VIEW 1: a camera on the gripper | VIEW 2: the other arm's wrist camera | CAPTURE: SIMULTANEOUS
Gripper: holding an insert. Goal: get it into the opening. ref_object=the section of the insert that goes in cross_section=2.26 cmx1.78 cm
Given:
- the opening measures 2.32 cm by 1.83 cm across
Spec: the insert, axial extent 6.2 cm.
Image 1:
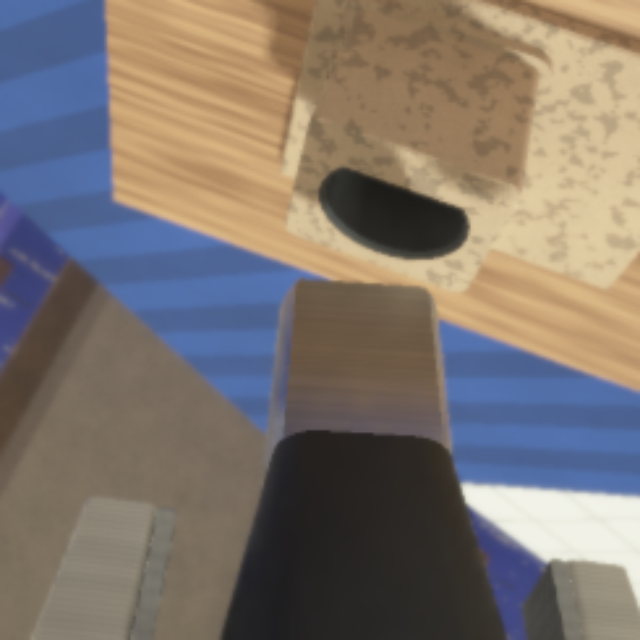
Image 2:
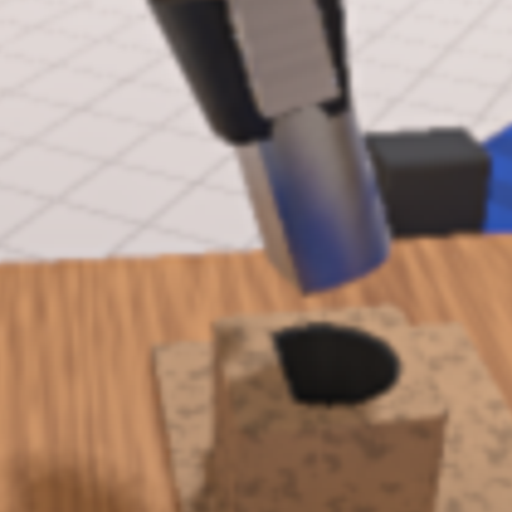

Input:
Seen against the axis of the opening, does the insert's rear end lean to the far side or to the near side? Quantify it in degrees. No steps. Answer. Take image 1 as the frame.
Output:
15 deg to the near side
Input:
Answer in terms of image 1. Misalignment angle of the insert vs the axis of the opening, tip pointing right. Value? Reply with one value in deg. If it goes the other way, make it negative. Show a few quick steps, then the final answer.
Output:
Tip at [358, 313]
30 mm back along its center line: [358, 531]
If it were straight, that would be at [290, 546]
The difference has a component of 60.6 px right
At about 8.87 px/mm, that's 60.6 / 8.87 = 6.8 mm
Its rear end leans asin(6.8 / 30) = 13° that way, so its tip points left
So: -13
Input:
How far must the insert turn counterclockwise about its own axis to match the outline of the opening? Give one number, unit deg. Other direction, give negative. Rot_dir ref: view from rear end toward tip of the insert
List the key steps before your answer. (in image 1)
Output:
Across its tip, its midline runs from [284, 308] to [432, 317]
Matched to the opening, that would run from [285, 301] to [430, 324]
So it's rolled about 7° counterclockwise
So: -7
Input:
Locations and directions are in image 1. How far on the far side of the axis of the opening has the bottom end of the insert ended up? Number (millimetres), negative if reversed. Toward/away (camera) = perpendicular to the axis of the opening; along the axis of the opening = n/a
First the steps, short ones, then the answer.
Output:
Image 1: tip at [358, 313], opening at [392, 213]
Image 2: tip at [323, 267], opening at [325, 363]
Let g be the gap along the axis, d the offset away from image 1's camera, and s the offset to the right in image 1
s ≈ -0.7 mm
In image 1 it looks 14.7 mm out along the axis: 0.83 g + 0.56 d = 14.7
In image 2 it looks -1.4 mm across the axis (right is positive): 0.95 d - 0.3 s = -1.4
Solving: g = 18.9 mm, d = -1.7 mm
So: -1.7
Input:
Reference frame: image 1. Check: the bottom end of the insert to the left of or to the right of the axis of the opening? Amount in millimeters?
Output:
0.7 mm left
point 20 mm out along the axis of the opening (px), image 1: [359, 327]
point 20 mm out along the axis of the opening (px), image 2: [332, 257]
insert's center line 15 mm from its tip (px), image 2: [297, 178]
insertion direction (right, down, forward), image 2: [-0.03, 0.92, 0.39]
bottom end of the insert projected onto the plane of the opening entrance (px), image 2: [317, 366]
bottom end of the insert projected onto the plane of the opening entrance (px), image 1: [389, 206]
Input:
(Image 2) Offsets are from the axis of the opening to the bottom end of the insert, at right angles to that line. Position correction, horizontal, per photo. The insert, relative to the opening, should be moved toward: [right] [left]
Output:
Right
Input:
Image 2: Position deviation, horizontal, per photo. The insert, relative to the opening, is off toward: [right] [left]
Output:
Left
